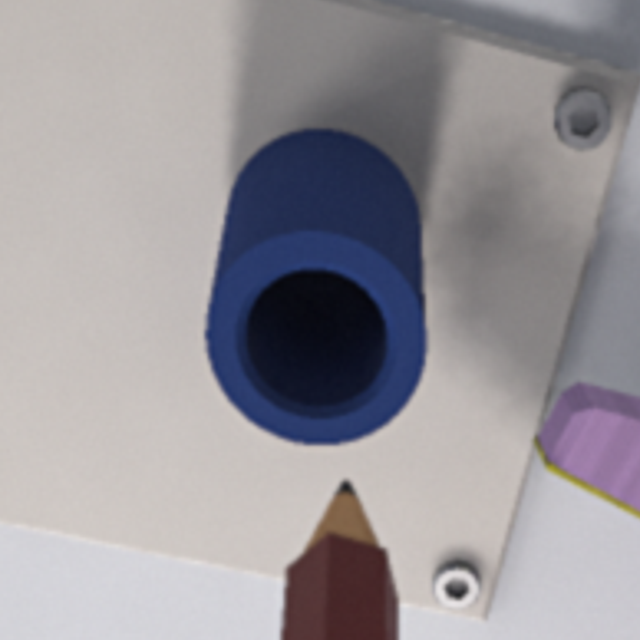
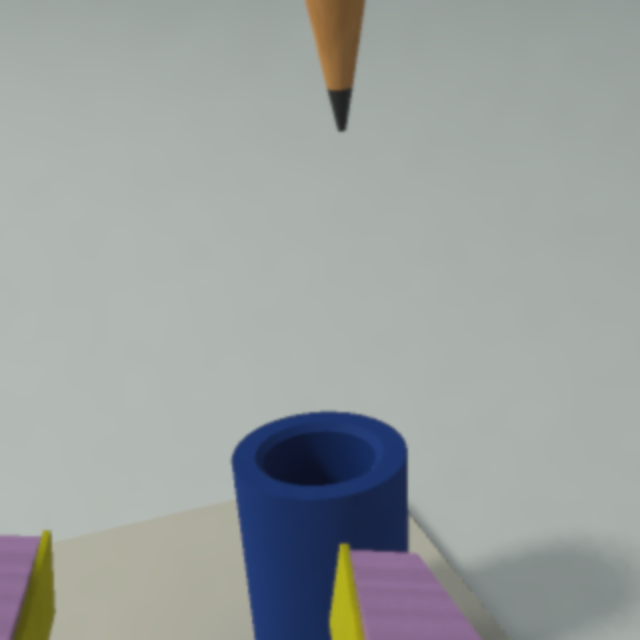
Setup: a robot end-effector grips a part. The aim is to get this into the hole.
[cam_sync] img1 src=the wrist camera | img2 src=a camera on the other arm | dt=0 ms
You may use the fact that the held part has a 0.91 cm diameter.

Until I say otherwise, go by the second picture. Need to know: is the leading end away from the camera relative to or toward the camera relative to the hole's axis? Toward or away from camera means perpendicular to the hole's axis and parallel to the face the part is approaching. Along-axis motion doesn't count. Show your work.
The second picture: leading end at (342, 130), hole at (318, 452)
The first picture: leading end at (346, 484), hole at (316, 342)
Let g be the gap along the axis, d the offset away from the second picture's camera, and s the offset to the right in the second picture
s ≈ 4.8 mm
In the second picture it looks 32.7 mm out along the axis: 0.87 g + 0.49 d - 0.01 s = 32.7
In the first picture it looks 3.2 mm across the axis (right is positive): -0.9 d + 0.43 s = 3.2
Solving: g = 38.4 mm, d = -1.3 mm
Answer: Toward

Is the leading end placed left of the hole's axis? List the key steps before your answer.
Leading end at (342, 130), hole at (318, 452)
Gap along the axis ≈ 38.4 mm
Pushed straight in, it lands at (357, 454)
Its miss has a component of 38.5 px right
Scale that way ≈ 7.95 px/mm
Offset = 38.5 / 7.95 = 4.8 mm
Answer: No

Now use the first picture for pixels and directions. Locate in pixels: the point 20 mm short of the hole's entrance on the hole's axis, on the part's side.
(311, 428)

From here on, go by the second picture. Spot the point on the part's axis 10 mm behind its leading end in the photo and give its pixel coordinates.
(336, 22)

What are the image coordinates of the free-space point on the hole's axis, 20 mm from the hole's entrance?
(307, 300)

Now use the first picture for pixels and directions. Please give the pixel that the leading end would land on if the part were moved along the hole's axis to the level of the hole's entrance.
(351, 309)

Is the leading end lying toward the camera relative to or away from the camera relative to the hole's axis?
Toward

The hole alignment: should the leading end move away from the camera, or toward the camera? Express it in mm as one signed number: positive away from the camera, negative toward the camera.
3.8

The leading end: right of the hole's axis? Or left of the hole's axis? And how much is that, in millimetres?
Right, 3.3 mm

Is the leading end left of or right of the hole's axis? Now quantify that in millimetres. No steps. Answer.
Right, 3.3 mm
